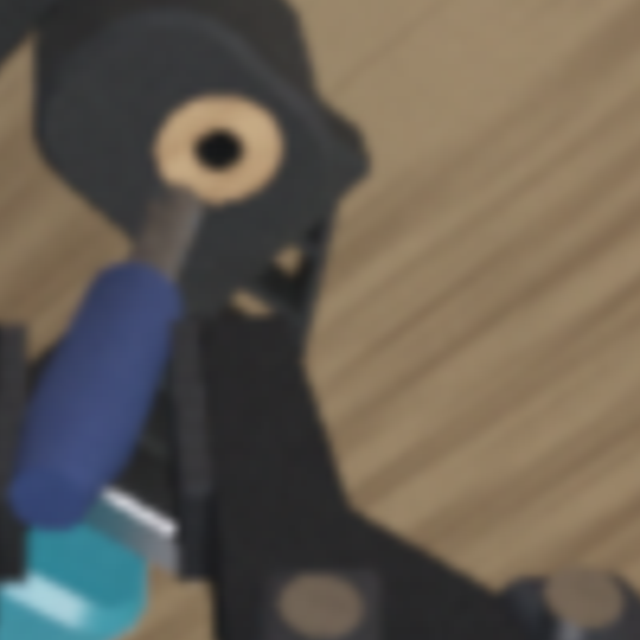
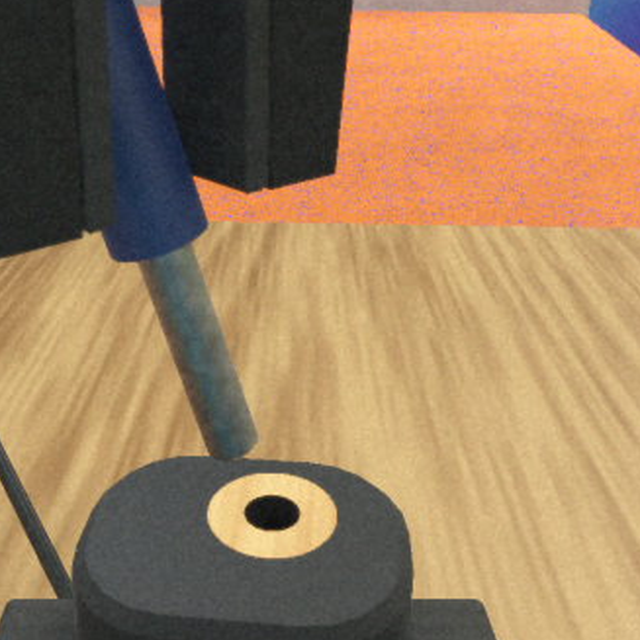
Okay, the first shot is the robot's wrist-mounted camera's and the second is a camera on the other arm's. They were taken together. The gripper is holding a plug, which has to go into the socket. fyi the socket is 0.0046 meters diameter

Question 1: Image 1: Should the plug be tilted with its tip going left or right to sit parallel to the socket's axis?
Left
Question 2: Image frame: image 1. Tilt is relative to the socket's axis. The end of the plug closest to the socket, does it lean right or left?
It leans right.
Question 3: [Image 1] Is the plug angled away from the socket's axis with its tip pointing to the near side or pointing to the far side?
Far side
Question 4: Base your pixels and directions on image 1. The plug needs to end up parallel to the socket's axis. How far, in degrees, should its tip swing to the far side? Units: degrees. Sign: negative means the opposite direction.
-11.5
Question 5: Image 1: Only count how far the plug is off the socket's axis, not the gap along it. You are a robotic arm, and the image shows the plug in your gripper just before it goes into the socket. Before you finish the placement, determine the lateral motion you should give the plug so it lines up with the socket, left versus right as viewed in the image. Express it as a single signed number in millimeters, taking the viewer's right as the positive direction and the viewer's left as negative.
+3.8 mm
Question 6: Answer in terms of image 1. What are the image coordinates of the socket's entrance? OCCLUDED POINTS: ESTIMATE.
(219, 150)
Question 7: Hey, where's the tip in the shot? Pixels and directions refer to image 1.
(179, 201)
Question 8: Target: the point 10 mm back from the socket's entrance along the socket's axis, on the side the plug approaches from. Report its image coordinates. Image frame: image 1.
(228, 218)
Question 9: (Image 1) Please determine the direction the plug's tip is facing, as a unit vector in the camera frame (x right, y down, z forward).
[0.28, -0.52, 0.81]
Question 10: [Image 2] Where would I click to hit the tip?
(235, 449)
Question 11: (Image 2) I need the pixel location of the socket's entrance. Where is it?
(272, 513)
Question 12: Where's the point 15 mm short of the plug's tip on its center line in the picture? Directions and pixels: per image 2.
(172, 275)
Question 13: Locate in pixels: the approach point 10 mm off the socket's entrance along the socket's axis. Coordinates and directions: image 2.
(273, 404)
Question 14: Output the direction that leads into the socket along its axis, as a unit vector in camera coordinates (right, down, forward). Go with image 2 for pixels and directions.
[0.00, 0.96, 0.28]
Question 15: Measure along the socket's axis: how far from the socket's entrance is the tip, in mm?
7.6 mm
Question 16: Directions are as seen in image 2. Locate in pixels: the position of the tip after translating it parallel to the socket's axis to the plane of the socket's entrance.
(235, 533)
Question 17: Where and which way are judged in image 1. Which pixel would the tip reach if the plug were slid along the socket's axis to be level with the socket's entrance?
(174, 150)
